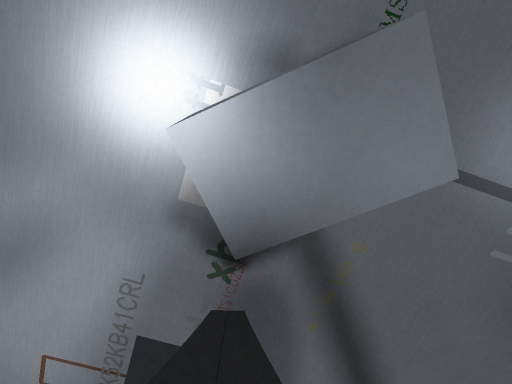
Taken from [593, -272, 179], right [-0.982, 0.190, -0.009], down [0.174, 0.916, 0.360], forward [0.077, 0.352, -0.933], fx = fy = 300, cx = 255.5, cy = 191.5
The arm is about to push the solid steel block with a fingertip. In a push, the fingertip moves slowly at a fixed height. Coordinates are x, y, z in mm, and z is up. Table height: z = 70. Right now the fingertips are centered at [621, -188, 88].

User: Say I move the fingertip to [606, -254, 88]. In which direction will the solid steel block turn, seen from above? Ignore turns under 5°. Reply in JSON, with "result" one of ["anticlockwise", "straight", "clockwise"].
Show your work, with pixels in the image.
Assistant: The push goes from [228, 317] to [228, 146].
In the image, it goes mostly up.
The center of mass is at [307, 142].
The push's line passes left of the center of mass.
Pushing up, left of the center of mass, turns it clockwise.
Answer: {"result": "clockwise"}

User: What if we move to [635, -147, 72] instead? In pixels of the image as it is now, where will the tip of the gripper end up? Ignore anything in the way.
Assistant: [223, 361]
